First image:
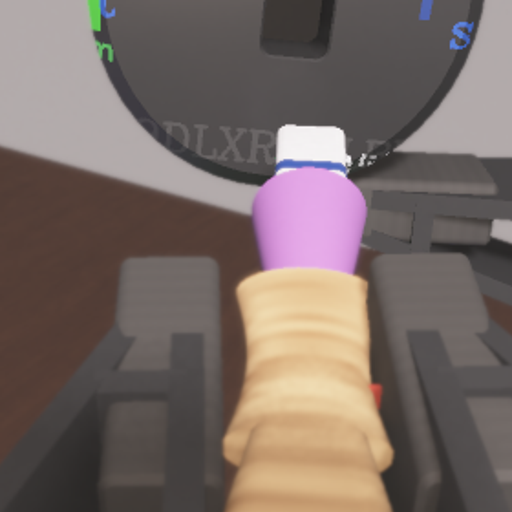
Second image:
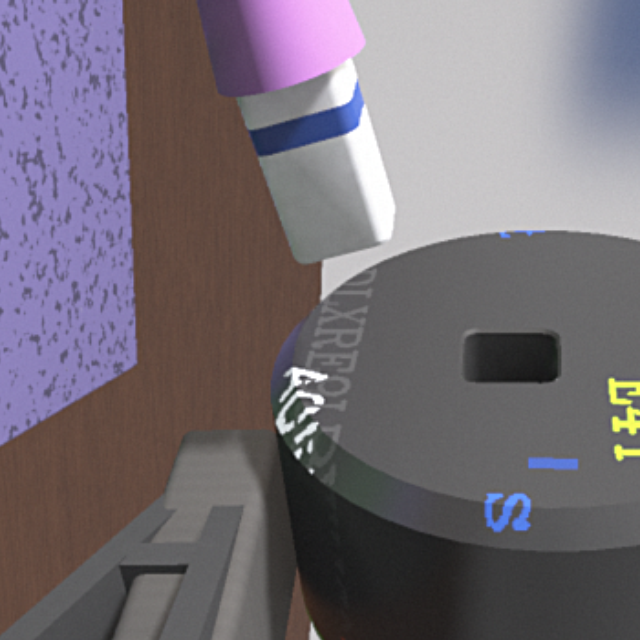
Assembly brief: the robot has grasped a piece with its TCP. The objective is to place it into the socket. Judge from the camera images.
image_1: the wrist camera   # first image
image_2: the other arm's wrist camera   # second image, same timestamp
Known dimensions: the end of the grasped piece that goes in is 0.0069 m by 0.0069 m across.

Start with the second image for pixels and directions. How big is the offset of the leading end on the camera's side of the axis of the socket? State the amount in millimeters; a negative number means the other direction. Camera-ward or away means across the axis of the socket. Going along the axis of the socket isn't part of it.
0.8
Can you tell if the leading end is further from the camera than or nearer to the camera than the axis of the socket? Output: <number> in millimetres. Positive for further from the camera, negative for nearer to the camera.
-0.8
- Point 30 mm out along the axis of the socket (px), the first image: (326, 77)
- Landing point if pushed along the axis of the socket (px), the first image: (300, 130)
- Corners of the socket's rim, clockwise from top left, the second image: (465, 329), (556, 330), (558, 381), (460, 380)
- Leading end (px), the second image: (346, 236)
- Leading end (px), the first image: (308, 155)
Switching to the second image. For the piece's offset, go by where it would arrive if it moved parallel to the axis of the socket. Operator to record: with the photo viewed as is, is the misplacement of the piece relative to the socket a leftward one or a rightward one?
Leftward
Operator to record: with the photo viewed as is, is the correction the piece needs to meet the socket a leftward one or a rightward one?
Rightward
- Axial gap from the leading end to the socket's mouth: 10.7 mm
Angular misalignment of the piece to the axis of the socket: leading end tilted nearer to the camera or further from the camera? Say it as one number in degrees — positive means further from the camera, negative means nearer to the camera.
-5
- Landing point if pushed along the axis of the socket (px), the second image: (358, 366)
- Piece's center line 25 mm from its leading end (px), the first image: (308, 293)
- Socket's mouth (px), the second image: (510, 354)
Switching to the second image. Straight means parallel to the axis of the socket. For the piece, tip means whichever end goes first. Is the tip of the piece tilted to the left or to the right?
The tip is tilted to the right.
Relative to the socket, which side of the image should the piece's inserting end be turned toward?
Left
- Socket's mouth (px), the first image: (297, 22)
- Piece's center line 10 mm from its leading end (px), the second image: (299, 91)
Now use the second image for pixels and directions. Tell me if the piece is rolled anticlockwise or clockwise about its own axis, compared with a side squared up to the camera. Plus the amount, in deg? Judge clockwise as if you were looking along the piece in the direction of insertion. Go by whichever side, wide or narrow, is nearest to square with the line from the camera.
11 degrees clockwise
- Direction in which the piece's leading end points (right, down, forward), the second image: [0.26, 0.76, 0.59]
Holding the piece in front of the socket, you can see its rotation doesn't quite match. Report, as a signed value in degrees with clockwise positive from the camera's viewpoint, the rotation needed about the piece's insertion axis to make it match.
+4 degrees
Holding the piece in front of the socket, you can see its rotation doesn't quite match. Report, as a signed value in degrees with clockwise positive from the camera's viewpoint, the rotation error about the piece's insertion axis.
-4 degrees
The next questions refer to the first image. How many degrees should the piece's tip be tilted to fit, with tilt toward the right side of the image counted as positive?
-4°
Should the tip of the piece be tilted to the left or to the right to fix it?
The tip should be tilted to the left.
